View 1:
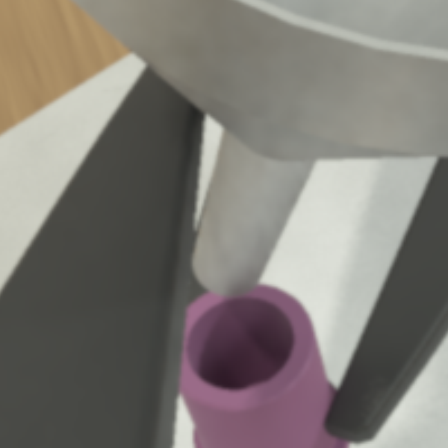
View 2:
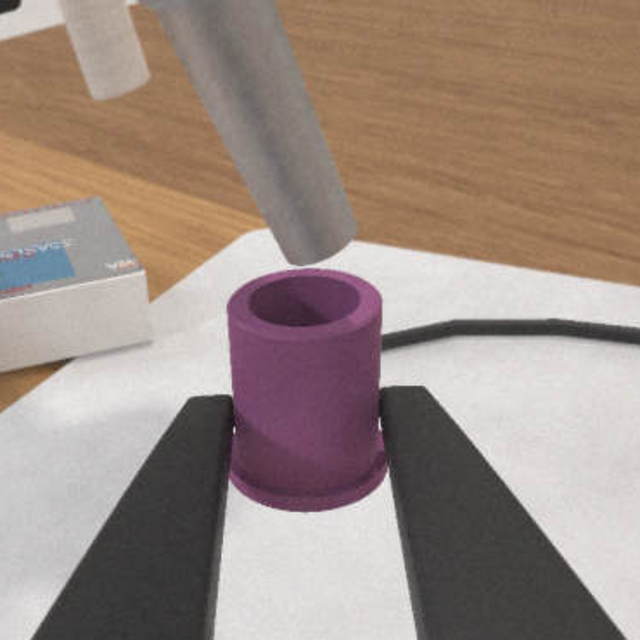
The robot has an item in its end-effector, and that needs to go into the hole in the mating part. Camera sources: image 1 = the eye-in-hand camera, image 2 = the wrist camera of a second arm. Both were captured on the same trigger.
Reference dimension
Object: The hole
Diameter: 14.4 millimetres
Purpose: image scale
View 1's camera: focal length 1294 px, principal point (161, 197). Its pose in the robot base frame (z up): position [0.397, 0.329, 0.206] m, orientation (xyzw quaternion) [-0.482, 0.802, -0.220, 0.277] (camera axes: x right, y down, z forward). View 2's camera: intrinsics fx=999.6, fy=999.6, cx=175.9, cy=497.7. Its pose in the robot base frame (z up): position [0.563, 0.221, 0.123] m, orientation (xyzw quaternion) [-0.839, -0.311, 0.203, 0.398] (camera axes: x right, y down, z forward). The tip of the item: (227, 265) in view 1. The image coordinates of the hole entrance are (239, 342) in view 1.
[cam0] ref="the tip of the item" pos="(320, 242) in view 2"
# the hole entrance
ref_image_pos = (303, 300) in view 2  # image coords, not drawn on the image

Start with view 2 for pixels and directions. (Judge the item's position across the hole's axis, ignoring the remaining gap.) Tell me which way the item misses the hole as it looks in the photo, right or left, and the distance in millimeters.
Right, 2.2 millimeters
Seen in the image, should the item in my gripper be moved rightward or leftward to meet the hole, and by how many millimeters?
Leftward, 2.2 mm
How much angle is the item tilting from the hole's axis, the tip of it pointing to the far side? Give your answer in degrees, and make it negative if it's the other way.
5
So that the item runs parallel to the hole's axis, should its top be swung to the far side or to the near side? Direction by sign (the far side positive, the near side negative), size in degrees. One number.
5
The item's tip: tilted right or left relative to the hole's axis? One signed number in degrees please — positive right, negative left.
21
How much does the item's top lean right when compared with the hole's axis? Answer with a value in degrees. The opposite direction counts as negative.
-21
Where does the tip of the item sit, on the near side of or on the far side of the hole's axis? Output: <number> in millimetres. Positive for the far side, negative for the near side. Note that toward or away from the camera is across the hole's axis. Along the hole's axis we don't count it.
-4.9
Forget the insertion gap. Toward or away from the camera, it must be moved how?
Away from the camera
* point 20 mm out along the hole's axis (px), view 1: (208, 252)
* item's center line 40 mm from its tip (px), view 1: (296, 67)
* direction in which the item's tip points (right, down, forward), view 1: [-0.13, 0.55, 0.82]
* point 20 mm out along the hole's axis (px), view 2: (300, 141)
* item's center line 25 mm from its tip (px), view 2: (230, 40)
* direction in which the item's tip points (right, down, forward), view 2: [0.45, 0.68, 0.58]
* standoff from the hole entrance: 9.8 mm
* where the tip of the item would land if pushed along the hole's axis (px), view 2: (321, 317)
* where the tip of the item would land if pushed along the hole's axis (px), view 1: (242, 308)
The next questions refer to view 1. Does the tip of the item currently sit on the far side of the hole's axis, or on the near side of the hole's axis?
far side
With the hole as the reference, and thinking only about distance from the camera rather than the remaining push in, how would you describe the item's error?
Further from the camera than the target
